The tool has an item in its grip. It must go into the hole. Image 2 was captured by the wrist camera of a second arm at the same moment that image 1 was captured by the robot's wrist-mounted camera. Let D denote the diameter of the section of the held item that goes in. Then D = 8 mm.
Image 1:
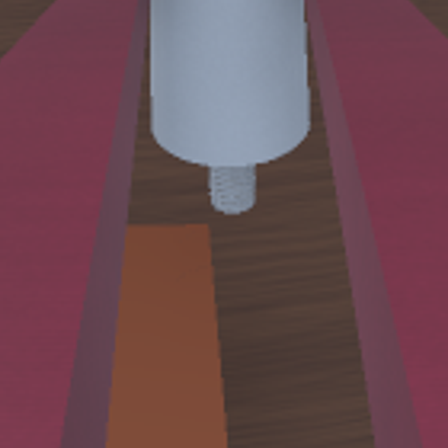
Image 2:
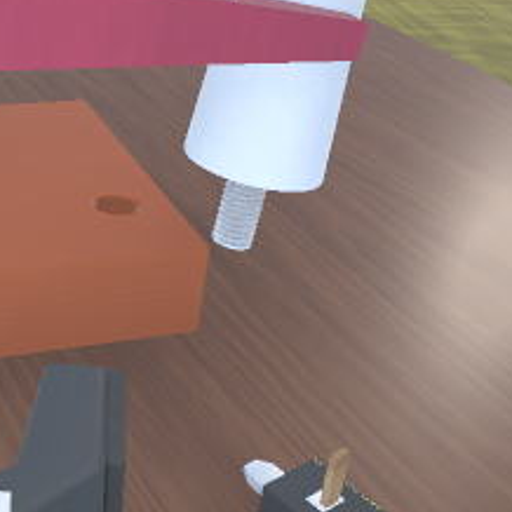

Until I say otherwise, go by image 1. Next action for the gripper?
Tilt the item's tail end 2 degrees to the right and 8 degrees nearer to the camera, pivoting on its tip. Move the item 25.4 mm to the left and 14.0 mm nearer to the camera. Then guide it straight in.
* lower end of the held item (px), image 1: x=232, y=200
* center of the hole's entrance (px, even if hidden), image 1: x=86, y=277
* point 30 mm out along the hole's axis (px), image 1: x=72, y=145
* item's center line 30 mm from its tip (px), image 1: x=228, y=51
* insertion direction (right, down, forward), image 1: [-0.02, 0.85, 0.53]
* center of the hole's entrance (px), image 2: x=116, y=202
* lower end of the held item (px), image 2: x=231, y=241
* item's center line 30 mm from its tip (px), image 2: x=270, y=95
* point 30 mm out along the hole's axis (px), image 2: x=129, y=70
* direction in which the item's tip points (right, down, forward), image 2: [-0.18, 0.92, 0.35]
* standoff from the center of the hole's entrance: 3.7 mm
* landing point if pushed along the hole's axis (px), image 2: x=228, y=257
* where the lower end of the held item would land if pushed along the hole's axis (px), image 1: x=232, y=215
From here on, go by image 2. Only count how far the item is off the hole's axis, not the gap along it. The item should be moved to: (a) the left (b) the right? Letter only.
a
